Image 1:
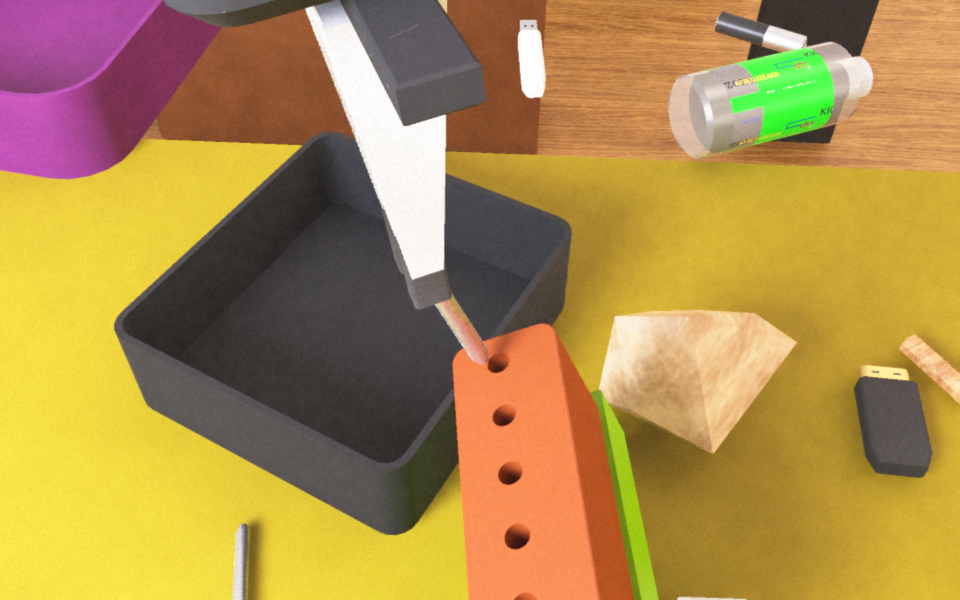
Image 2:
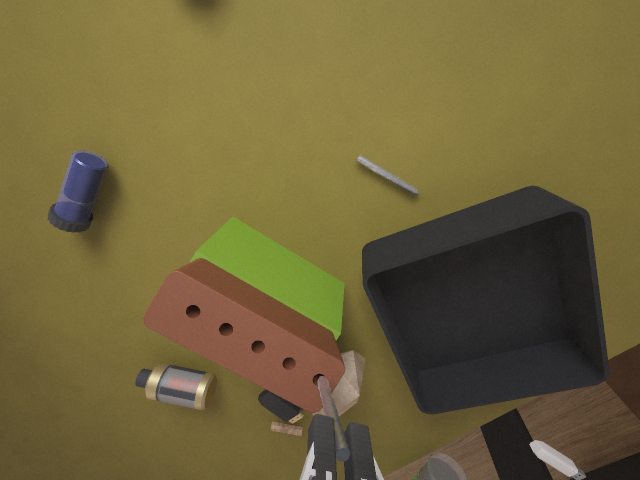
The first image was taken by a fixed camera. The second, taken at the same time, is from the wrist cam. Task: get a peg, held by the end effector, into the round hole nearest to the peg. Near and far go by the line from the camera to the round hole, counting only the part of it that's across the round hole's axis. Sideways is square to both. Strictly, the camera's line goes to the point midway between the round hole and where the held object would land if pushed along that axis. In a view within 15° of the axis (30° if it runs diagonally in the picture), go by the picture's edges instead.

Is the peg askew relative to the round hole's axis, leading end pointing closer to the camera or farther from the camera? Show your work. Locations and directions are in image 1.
If it were straight, the peg would be seen about 42° from end-on
It's seen about 45° from end-on
Its back end leans 45 - 42 = 3° farther from the camera, so its leading end points closer to the camera
Answer: Closer
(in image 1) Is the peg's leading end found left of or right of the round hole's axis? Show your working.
Leading end at (483, 360), round hole at (498, 362)
Gap along the axis ≈ 3.4 mm
Pushed straight in, it lands at (488, 368)
Its miss has a component of 10.8 px left
Scale that way ≈ 4.13 px/mm
Offset = 10.8 / 4.13 = 2.6 mm
Answer: Left
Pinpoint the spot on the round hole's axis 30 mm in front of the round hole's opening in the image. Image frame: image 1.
(449, 287)
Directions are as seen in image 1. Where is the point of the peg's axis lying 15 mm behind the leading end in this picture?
(458, 321)
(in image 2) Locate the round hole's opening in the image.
(319, 379)
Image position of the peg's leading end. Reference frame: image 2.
(321, 378)
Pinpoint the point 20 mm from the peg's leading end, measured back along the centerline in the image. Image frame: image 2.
(330, 408)
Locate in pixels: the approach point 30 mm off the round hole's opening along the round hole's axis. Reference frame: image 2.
(327, 427)
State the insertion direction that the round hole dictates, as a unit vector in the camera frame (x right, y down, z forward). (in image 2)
[-0.09, -0.11, 0.99]
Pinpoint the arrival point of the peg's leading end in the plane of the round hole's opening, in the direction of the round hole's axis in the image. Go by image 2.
(320, 374)
